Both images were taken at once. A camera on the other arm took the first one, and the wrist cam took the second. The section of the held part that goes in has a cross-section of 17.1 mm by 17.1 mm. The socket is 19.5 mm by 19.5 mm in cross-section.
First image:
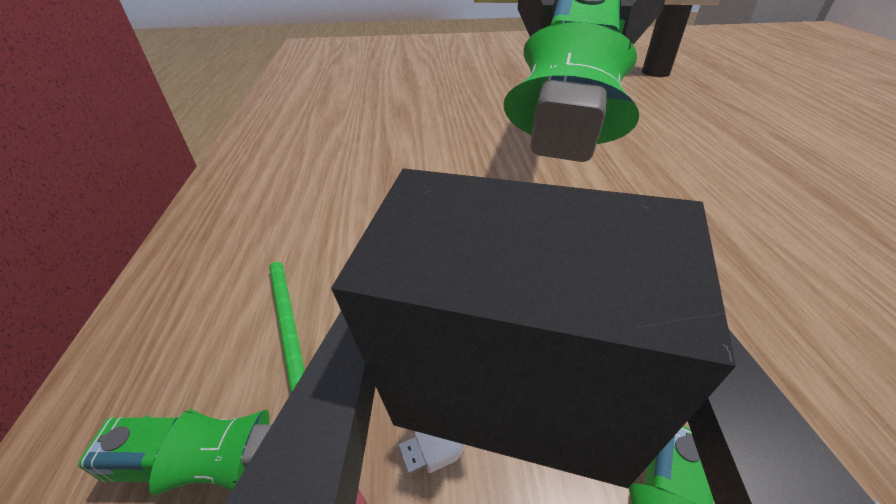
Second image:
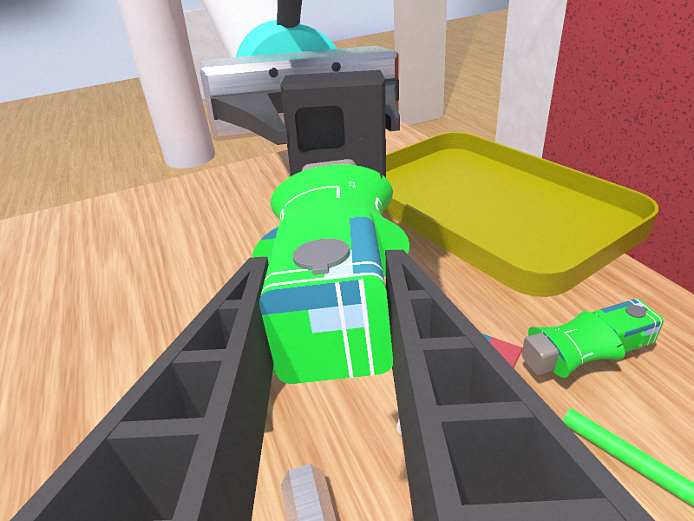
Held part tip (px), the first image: [565, 133]
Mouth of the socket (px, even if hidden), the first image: [569, 268]
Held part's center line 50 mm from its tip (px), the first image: [579, 51]
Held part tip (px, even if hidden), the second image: [331, 187]
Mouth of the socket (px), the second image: [320, 131]
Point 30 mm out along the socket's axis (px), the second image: [318, 153]
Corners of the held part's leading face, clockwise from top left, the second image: [302, 165], [354, 158], [359, 207], [310, 213]
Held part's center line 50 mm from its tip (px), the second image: [330, 260]
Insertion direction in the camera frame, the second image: [-0.02, -0.49, 0.87]
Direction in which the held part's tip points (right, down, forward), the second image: [-0.02, -0.47, 0.88]
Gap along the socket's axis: 50.9 mm
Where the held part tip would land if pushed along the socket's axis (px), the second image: [332, 142]
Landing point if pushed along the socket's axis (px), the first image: [539, 281]
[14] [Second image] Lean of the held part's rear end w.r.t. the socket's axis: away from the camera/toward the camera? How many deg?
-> Toward, 2 deg
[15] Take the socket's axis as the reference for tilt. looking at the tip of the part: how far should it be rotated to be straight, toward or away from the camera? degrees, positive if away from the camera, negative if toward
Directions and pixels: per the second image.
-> -2°
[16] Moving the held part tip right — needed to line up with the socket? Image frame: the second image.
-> No
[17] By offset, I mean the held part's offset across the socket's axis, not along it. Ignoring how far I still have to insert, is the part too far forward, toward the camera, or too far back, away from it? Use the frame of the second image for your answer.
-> It's too far back.
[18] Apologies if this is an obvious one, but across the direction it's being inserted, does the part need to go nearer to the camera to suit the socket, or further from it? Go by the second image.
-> nearer
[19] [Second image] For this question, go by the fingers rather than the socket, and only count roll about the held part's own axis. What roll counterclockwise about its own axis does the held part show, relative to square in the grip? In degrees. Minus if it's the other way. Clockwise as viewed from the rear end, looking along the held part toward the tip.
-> 4
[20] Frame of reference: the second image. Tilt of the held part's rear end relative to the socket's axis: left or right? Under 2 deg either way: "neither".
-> neither
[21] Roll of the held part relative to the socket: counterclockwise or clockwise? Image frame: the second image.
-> Counterclockwise
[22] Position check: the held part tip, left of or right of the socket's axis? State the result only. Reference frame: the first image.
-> Left
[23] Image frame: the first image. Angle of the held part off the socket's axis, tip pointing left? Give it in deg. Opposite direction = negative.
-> 0
